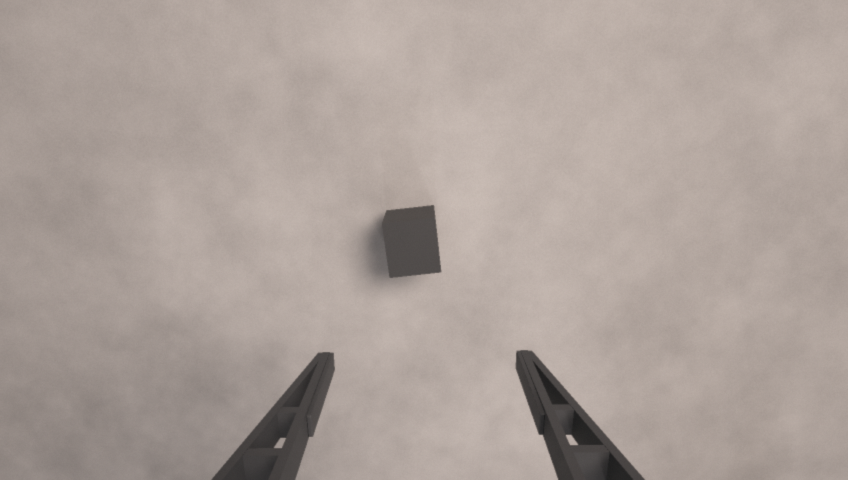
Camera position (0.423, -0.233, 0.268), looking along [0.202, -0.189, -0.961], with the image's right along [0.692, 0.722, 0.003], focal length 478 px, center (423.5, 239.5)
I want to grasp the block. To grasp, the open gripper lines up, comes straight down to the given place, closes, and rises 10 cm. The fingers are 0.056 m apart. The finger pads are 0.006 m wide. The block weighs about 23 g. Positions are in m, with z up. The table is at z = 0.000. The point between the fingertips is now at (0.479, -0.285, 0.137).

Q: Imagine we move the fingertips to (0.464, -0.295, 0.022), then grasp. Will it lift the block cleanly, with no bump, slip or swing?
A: Yes.

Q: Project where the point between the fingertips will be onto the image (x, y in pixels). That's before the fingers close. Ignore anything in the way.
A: (391, 243)

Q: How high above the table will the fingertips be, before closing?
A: 0.022 m

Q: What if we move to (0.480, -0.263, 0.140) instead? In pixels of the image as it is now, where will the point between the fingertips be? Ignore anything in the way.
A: (482, 320)

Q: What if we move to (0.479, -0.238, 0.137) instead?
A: (542, 259)

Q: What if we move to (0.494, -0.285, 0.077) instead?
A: (447, 310)
